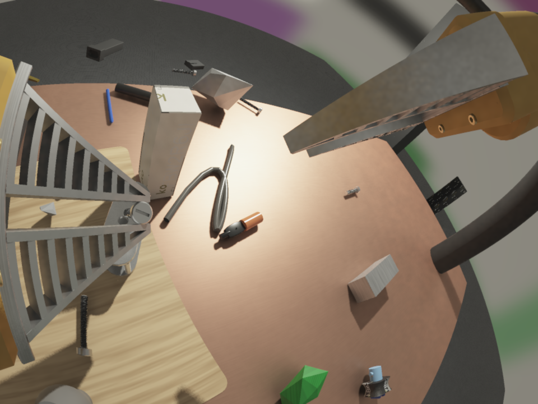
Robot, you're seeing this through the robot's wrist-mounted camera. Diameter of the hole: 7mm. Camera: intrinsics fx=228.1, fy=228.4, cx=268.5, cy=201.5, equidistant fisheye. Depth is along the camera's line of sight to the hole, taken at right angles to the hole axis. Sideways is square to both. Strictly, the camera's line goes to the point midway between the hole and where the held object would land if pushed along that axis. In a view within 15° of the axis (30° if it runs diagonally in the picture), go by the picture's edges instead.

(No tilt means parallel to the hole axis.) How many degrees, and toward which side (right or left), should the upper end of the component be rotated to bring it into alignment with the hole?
10° to the left
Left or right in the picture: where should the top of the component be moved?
Left
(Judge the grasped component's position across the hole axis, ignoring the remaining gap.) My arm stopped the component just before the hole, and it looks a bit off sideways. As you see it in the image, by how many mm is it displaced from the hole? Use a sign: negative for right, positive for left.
-3.5 mm
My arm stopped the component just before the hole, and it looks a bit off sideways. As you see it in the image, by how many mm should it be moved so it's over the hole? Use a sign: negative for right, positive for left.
+3.5 mm
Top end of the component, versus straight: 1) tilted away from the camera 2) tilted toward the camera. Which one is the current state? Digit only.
2
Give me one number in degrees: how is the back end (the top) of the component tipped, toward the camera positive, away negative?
+30°
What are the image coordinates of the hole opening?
x=123, y=220
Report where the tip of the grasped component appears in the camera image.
x=127, y=213
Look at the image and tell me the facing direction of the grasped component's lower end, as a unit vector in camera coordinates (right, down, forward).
[-0.72, 0.04, 0.69]
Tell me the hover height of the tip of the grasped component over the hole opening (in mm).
9.7 mm
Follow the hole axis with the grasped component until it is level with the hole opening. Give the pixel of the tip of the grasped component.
x=127, y=220
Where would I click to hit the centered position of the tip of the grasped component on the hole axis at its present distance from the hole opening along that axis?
x=122, y=213
